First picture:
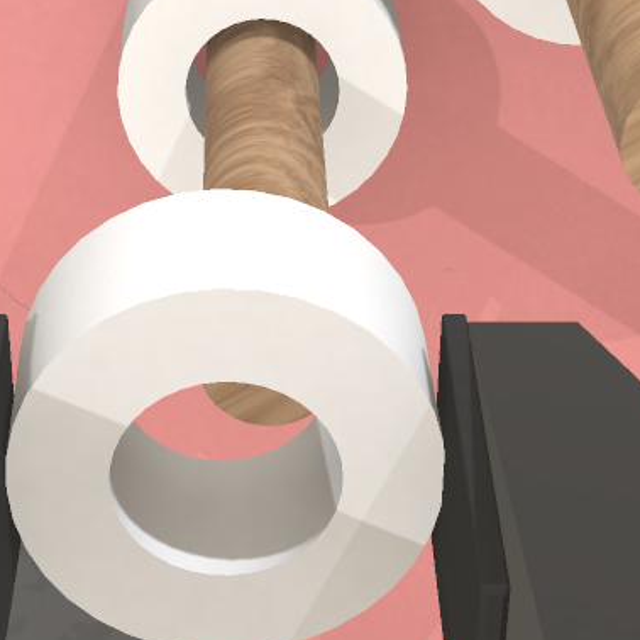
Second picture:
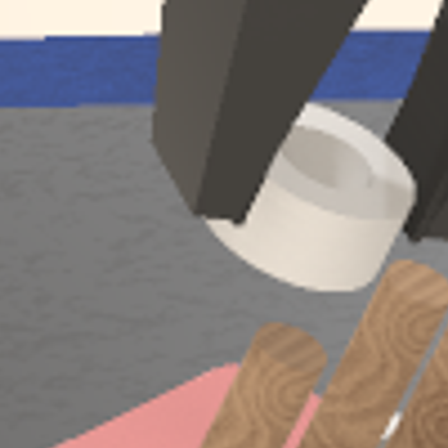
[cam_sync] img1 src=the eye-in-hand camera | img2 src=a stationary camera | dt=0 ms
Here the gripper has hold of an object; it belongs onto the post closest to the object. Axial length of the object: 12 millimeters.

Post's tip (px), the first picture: [269, 365]
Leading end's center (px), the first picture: [223, 370]
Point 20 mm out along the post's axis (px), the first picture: [274, 537]
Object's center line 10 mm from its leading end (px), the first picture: [225, 462]
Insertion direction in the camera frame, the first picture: [-0.01, -0.58, 0.81]
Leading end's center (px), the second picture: [288, 231]
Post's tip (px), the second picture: [291, 347]
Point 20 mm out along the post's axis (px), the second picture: [351, 226]
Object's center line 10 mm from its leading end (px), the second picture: [319, 170]
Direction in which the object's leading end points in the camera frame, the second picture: [-0.45, 0.75, 0.48]
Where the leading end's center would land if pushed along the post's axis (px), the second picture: [250, 308]
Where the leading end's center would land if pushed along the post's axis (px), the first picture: [224, 269]

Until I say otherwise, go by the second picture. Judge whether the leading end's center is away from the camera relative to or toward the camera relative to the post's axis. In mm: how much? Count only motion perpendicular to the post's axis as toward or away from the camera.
Away, 4.1 mm

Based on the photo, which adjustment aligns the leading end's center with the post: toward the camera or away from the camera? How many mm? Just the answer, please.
Toward, 4.1 mm

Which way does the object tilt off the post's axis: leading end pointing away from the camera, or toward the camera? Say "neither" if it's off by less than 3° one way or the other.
neither

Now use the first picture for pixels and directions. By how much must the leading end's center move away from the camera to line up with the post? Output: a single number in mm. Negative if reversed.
+7.5
